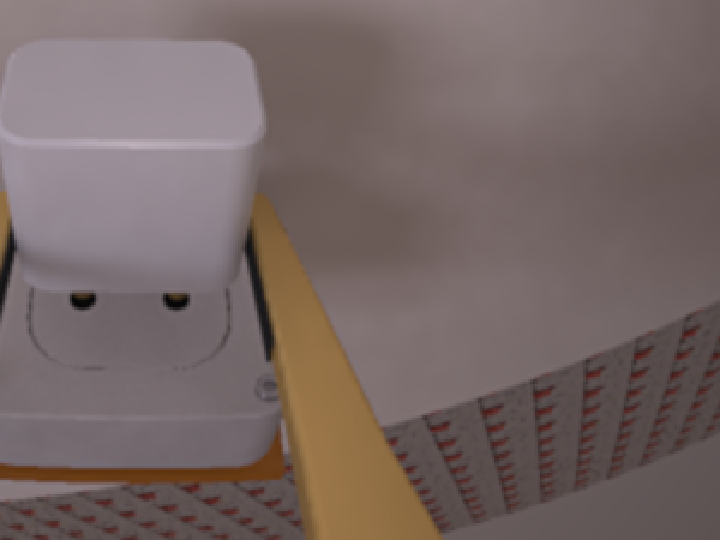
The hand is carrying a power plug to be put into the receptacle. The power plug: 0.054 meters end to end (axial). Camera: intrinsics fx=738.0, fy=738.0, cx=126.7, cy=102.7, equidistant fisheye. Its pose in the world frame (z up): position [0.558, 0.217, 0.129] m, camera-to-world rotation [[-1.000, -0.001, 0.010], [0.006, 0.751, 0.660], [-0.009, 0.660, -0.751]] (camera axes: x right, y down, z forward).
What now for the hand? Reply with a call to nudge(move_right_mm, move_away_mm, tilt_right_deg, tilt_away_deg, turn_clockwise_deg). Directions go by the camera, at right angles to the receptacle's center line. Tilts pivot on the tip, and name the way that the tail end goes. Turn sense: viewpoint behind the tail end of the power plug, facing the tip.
nudge(-0.1, -0.2, 0, 0, 0)
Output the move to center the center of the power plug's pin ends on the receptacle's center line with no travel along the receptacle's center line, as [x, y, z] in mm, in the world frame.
[0.1, 0.0, 0.2]
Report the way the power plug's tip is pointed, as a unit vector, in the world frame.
[0.01, 1.00, 0.00]
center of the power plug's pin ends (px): (130, 291)
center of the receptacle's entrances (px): (129, 299)
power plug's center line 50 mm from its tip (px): (131, 104)
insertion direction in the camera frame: [0.01, 0.75, 0.66]
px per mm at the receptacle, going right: 4.9
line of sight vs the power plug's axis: 34°
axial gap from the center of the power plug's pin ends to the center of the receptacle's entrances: 2.6 mm
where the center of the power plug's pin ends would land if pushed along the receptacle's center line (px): (130, 298)
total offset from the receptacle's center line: 0.2 mm
